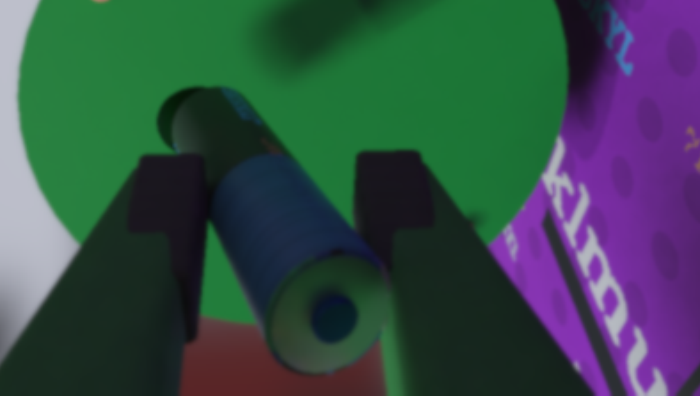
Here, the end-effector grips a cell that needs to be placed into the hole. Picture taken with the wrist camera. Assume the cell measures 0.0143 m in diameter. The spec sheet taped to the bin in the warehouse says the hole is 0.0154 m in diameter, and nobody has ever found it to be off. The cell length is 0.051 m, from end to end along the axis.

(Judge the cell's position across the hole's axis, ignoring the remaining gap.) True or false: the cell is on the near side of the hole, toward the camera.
True
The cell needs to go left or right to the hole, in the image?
Left
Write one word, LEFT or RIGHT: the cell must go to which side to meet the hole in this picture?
LEFT
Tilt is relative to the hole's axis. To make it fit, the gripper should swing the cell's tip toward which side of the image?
Right
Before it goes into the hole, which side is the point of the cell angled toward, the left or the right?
It's angled toward the left.
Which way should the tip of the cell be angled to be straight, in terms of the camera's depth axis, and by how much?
Toward the camera, 11°
